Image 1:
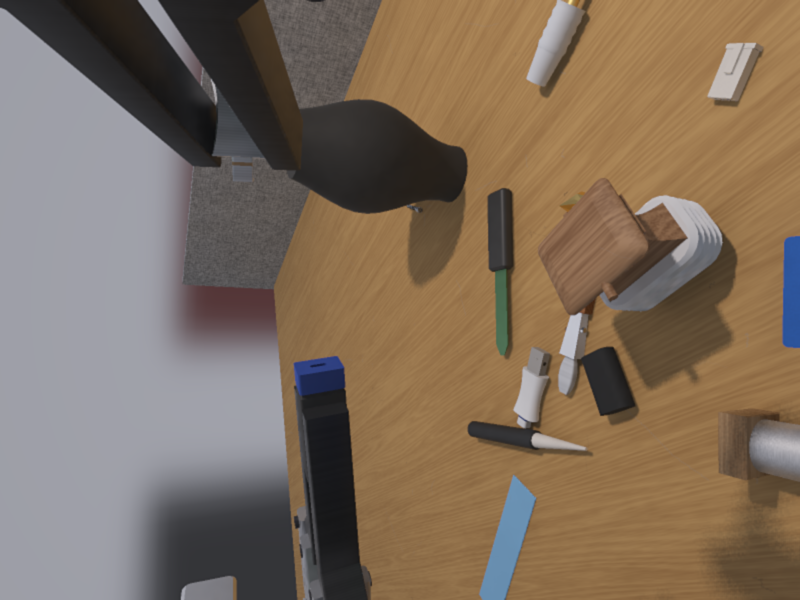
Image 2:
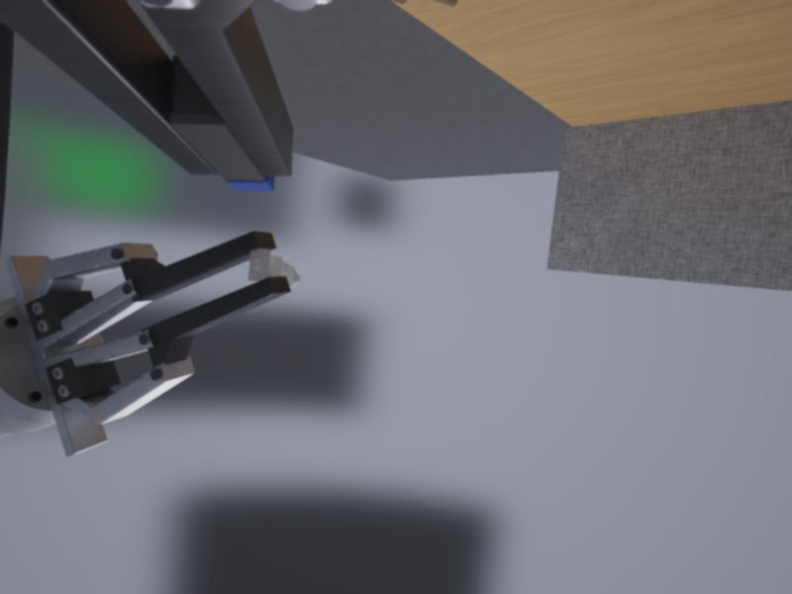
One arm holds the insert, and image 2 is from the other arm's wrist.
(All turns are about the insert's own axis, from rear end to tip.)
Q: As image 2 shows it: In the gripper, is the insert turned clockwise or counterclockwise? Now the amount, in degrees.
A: 23.5° clockwise
